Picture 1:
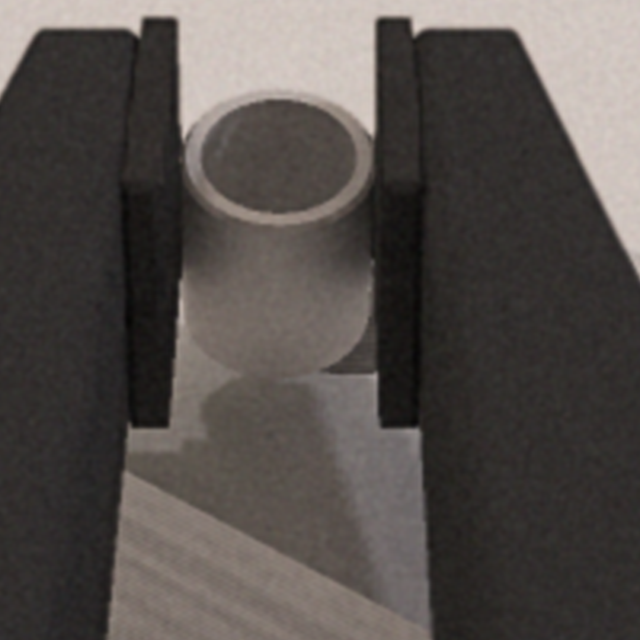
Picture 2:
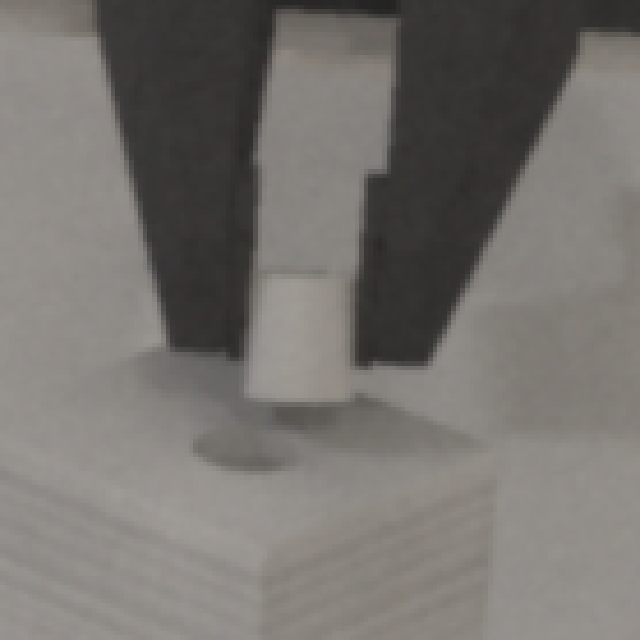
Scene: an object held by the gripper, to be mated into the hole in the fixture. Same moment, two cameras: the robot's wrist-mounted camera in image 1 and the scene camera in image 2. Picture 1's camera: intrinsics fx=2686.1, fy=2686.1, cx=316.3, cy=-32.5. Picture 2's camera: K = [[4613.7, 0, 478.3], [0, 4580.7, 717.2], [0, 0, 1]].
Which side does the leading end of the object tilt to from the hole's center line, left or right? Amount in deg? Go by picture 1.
1° left
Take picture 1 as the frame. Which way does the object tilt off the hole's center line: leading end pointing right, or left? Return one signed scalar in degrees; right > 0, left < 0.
-1
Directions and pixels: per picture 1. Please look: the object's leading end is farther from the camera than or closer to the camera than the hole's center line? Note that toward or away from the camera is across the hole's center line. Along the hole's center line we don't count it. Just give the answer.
Closer
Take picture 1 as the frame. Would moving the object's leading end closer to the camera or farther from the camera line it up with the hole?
Farther
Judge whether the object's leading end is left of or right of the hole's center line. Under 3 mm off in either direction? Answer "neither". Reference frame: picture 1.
Left
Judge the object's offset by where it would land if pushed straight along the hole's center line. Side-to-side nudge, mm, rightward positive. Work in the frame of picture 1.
5.0 mm
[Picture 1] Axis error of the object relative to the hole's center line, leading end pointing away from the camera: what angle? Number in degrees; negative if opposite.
16
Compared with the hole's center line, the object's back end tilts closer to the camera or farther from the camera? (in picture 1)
Closer
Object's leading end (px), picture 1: [276, 304]
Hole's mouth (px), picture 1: [350, 316]
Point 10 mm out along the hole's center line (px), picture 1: [351, 192]
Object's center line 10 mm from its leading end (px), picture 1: [277, 202]
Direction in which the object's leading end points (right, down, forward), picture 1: [-0.02, 0.73, 0.68]
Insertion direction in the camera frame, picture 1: [0.00, 0.89, 0.46]
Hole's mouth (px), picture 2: [250, 448]
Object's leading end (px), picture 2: [298, 396]
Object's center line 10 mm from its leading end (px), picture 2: [301, 310]
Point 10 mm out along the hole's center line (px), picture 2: [255, 368]
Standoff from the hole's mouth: 4.7 mm
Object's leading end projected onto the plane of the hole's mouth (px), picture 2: [296, 433]
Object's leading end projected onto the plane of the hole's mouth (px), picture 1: [276, 363]
